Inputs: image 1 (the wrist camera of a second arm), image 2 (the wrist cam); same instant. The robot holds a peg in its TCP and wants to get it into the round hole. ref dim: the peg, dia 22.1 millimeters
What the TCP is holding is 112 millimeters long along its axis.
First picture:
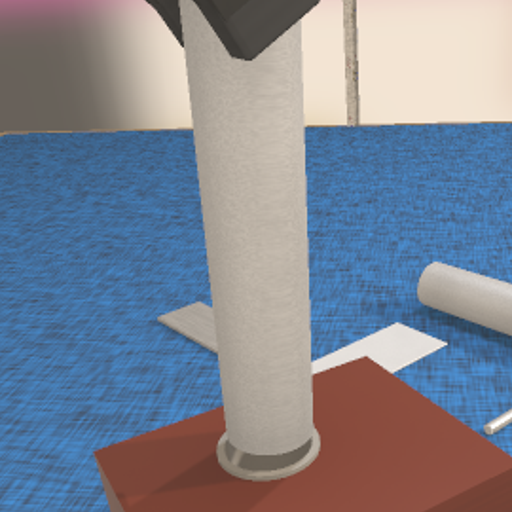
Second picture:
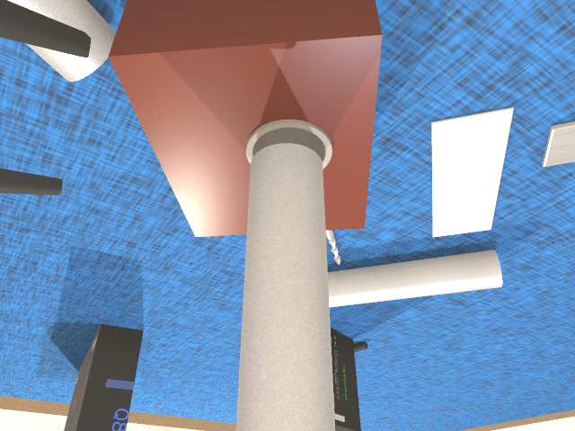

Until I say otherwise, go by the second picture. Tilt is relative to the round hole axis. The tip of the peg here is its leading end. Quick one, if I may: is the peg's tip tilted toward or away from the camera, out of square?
Toward

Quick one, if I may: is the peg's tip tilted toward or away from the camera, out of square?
Toward

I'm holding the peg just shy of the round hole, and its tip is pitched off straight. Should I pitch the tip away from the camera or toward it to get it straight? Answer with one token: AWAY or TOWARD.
AWAY

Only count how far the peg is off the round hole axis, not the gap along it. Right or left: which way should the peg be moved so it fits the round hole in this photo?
right

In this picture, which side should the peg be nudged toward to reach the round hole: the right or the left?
It should be nudged toward the right.
